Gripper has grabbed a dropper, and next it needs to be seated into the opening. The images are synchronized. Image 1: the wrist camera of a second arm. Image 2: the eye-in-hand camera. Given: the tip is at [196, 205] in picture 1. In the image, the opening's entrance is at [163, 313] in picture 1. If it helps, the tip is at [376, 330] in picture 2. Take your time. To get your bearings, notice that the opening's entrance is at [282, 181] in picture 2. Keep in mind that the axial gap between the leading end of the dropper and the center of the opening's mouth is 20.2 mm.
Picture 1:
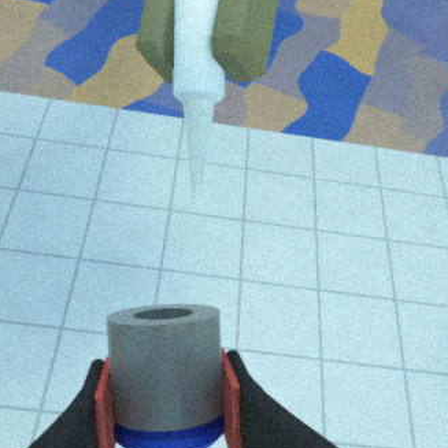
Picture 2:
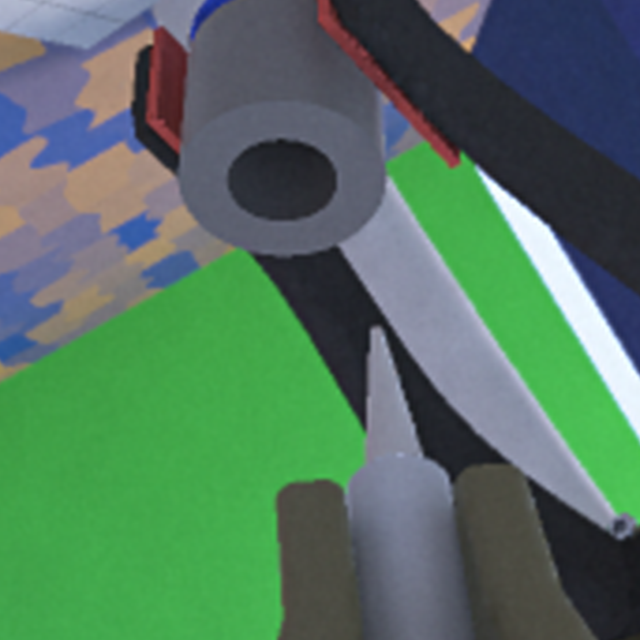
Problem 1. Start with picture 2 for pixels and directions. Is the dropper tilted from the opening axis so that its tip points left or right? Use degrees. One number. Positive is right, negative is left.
-3.6

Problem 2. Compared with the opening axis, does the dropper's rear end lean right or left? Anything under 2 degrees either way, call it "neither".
right

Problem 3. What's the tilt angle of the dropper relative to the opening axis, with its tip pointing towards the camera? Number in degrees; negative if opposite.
-1.9

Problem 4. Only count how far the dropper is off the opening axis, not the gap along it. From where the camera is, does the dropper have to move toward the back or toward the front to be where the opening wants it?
front

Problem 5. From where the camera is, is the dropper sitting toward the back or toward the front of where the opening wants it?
back

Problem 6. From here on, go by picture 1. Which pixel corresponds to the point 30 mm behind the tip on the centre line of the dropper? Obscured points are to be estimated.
[200, 30]

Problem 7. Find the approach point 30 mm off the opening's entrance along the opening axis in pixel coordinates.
[154, 153]

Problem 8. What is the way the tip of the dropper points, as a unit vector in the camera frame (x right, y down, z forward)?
[-0.03, 0.99, 0.12]

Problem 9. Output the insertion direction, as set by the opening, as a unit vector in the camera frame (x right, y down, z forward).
[0.04, 0.99, 0.12]

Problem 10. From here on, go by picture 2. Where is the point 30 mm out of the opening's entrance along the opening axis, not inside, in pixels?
[278, 405]

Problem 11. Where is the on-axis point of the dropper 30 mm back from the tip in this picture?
[412, 595]

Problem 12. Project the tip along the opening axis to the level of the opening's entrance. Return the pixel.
[370, 186]

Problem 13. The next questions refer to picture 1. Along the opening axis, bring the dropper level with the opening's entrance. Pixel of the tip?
[202, 317]

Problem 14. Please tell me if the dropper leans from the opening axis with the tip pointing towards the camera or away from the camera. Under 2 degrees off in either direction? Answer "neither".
neither

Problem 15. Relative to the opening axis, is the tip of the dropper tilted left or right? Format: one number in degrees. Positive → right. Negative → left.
-4.0

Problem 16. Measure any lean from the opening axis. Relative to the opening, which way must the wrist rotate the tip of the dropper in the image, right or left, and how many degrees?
Right, 4.0 degrees
